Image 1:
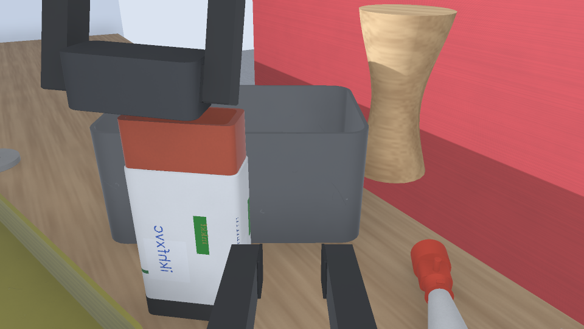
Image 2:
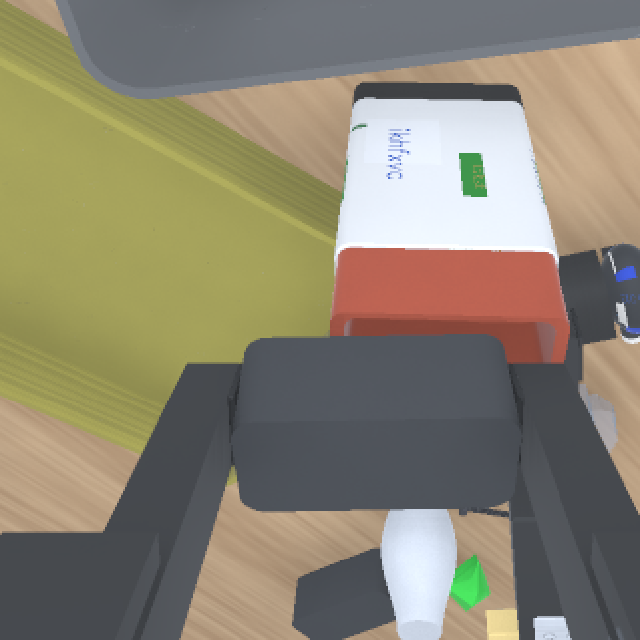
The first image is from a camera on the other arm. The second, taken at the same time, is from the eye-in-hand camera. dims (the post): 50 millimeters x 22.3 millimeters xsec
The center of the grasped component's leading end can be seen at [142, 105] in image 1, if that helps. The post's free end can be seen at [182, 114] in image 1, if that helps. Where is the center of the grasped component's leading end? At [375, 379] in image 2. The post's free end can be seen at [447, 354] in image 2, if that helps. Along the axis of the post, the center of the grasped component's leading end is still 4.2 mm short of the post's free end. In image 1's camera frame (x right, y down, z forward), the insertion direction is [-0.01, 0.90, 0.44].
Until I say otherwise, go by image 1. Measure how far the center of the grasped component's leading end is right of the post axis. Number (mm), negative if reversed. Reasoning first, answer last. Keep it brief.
Leading end at [142, 105], post at [182, 114]
Gap along the axis ≈ 4.2 mm
Pushed straight on, it lands at [144, 115]
Its miss has a component of 38.3 px left
Scale that way ≈ 2.45 px/mm
Offset = 38.3 / 2.45 = 15.6 mm
So: -15.6
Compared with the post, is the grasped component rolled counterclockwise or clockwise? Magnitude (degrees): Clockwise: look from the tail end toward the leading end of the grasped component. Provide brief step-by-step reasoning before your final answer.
Across its leading end, its midline runs from [81, 99] to [205, 111]
Matched to the post, that would run from [82, 99] to [205, 112]
So it's rolled about 1° counterclockwise
So: Counterclockwise, 1 degree
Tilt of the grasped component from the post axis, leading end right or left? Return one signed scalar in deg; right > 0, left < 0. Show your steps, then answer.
Leading end at [142, 105]
20 mm back along its center line: [138, 57]
If it were straight, that would be at [135, 57]
The difference has a component of 2.5 px right
At about 2.64 px/mm, that's 2.5 / 2.64 = 0.9 mm
Its tail end leans asin(0.9 / 20) = 3° that way, so its leading end points left
So: -3
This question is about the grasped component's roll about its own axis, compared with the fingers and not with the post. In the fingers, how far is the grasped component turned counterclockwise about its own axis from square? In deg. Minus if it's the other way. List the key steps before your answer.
Across its leading end, its midline runs from [81, 99] to [205, 111]
Square in the fingers, that would run from [81, 99] to [205, 112]
So it's rolled about 1° counterclockwise
So: 1
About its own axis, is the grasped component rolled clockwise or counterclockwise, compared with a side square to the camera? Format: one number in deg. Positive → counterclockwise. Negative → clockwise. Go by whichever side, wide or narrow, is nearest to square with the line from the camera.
-25
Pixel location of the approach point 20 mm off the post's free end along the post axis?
[177, 67]
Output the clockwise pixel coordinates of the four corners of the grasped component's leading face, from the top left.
[63, 109], [97, 91], [214, 102], [195, 122]
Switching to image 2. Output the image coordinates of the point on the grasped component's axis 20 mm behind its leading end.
[376, 455]
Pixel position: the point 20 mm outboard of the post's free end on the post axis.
[451, 427]
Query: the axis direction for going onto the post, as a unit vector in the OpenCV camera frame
[0.03, -0.57, 0.82]
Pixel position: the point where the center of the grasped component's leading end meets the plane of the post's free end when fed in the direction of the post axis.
[375, 365]
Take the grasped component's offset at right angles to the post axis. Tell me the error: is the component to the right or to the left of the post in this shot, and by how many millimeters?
To the left, 15.5 millimeters
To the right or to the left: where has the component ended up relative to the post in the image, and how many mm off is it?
To the left, 15.5 mm
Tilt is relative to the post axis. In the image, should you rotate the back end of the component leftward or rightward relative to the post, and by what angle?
Leftward, 3°
